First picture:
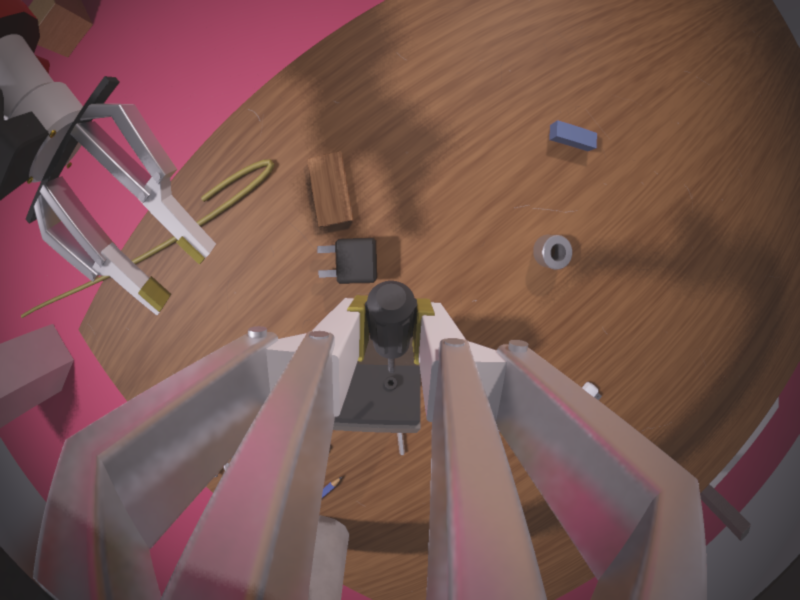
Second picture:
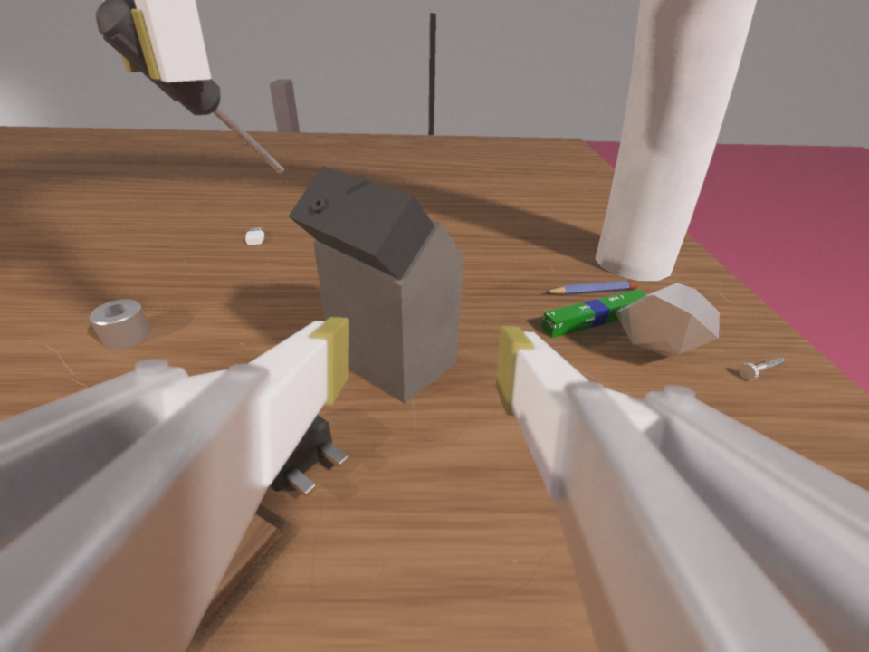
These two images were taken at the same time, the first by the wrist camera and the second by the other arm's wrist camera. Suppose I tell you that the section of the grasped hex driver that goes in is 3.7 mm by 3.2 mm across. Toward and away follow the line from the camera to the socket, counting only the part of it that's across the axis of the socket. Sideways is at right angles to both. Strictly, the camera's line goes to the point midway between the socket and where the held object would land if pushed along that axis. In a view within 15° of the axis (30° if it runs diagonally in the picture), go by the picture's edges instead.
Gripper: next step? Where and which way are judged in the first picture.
It's lined up and straight, so slide it straight in.
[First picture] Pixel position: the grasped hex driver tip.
[391, 370]
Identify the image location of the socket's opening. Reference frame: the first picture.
[391, 382]
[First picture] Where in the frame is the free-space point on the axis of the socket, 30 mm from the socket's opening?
[391, 369]
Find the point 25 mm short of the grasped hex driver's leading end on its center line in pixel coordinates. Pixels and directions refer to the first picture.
[391, 356]
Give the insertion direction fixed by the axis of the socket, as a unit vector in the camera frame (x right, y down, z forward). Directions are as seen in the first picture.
[-0.03, 0.46, 0.89]
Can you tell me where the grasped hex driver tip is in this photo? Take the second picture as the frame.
[281, 171]
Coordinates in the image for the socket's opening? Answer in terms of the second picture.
[317, 203]
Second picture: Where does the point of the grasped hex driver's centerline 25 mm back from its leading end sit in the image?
[242, 134]
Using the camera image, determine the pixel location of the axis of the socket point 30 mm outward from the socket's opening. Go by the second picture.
[278, 166]
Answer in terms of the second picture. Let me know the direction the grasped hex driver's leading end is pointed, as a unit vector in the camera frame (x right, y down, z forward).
[0.39, 0.34, 0.85]
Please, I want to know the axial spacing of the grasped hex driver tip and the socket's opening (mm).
27
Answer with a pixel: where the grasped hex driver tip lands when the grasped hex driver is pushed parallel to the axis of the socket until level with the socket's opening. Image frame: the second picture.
[316, 203]
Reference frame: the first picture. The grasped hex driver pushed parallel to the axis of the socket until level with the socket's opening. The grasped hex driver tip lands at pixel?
[391, 382]
